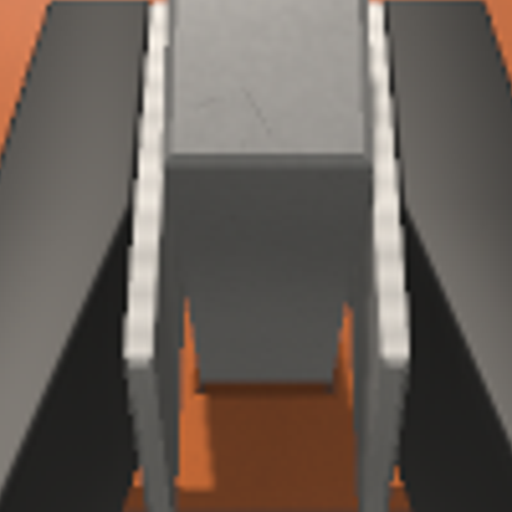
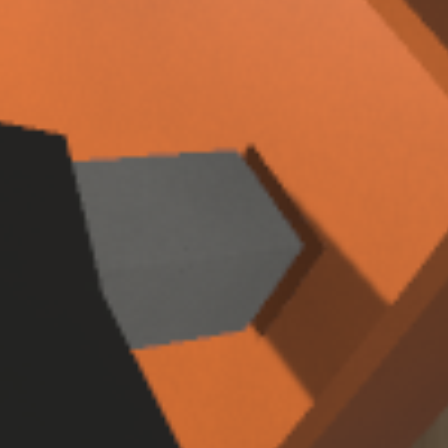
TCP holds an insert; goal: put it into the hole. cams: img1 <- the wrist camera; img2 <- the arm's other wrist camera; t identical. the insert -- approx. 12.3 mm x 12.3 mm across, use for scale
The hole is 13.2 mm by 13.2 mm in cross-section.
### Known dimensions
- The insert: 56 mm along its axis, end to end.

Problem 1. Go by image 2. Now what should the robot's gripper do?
It's lined up and straight, so slide it straight in.
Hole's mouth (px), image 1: [265, 326]
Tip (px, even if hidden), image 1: [266, 320]
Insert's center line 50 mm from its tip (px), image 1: [267, 110]
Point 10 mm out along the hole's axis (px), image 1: [265, 297]
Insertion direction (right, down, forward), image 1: [0.00, 0.34, 0.94]
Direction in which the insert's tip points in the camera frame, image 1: [0.00, 0.34, 0.94]
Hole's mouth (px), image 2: [255, 242]
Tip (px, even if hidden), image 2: [246, 240]
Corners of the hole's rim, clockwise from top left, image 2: [250, 145], [322, 247], [259, 338], [195, 238]
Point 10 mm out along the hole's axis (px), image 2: [174, 252]
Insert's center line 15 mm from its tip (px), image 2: [119, 255]
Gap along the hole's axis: 1.1 mm
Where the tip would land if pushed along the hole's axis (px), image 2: [254, 239]
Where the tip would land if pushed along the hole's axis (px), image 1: [266, 323]
